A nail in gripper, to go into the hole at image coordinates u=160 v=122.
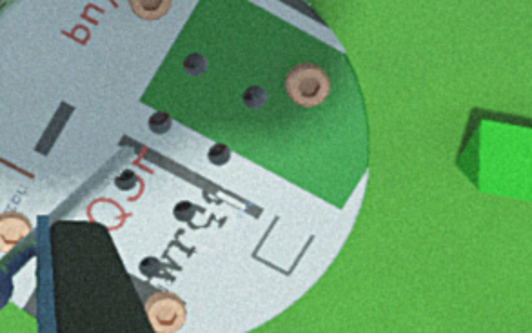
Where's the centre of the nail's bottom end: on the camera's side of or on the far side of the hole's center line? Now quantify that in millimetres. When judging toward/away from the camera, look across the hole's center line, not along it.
3.6 mm to the camera's side
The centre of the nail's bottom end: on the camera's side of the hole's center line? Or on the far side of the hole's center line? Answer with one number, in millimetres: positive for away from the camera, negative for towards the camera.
-3.6
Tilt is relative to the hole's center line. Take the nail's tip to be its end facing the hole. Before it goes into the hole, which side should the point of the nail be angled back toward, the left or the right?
It should be angled back toward the left.
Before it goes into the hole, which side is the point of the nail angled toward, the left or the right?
It's angled toward the right.
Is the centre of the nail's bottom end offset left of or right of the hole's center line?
Left
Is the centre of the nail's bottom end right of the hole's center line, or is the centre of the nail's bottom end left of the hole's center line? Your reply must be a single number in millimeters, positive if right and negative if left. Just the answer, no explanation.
-4.9
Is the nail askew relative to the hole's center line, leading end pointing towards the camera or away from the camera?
Away
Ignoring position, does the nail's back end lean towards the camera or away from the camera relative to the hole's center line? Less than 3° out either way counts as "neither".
Towards
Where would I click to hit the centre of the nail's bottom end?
[133, 148]
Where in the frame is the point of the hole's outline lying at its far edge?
[163, 134]
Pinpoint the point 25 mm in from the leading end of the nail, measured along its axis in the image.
[82, 196]
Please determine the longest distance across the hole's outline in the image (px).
24
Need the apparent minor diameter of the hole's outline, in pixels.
23
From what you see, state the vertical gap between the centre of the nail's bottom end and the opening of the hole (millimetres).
16.3
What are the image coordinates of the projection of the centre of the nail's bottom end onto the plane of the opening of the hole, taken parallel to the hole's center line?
[123, 110]
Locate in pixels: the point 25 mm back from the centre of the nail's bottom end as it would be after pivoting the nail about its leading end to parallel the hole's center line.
[151, 221]
